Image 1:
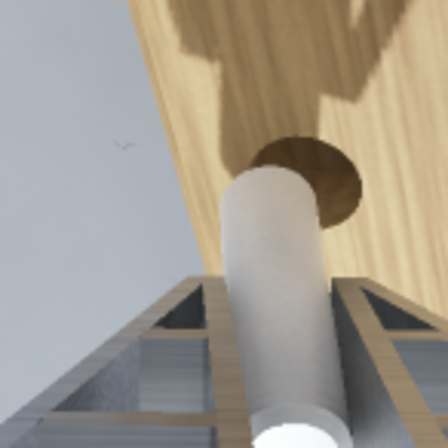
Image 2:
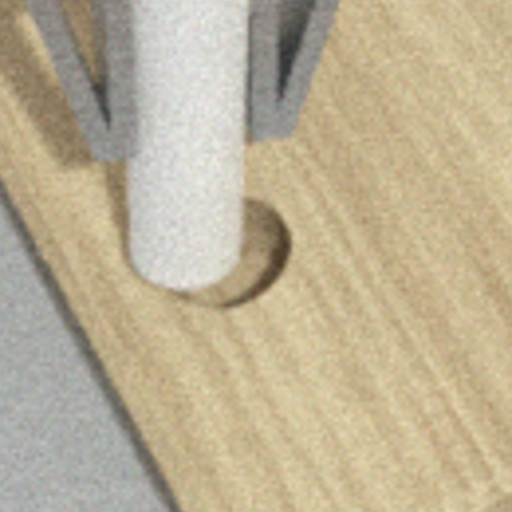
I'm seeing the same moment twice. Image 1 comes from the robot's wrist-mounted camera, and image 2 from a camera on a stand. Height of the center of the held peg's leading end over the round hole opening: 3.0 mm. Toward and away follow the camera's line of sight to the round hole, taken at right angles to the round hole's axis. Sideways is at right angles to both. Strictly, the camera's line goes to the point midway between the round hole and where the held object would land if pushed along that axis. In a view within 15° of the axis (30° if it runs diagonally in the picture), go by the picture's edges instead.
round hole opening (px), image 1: (304, 184)
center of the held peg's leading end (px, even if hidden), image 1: (267, 201)
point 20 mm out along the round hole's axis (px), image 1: (268, 297)
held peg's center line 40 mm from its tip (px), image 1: (290, 433)
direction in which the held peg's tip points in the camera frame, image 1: [-0.01, -0.55, 0.83]
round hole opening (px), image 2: (226, 252)
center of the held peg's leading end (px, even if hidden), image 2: (185, 255)
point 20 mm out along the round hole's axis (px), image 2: (180, 147)
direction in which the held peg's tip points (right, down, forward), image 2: [-0.19, 0.70, 0.69]
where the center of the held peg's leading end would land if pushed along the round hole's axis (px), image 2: (192, 270)
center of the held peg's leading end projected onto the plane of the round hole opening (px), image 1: (272, 186)

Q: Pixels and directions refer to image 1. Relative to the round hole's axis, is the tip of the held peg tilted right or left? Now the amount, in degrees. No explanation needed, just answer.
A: left, 13°

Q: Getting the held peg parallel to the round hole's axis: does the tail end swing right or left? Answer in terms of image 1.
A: left

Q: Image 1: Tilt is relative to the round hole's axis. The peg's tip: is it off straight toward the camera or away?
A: Away, by 9°.

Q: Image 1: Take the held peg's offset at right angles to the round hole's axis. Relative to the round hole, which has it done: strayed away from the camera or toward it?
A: away

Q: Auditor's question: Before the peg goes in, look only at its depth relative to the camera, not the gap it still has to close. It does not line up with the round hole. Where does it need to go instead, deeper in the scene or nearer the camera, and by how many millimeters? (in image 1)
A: Nearer the camera, 2 mm

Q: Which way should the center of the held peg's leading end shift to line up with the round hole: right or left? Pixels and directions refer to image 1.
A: right
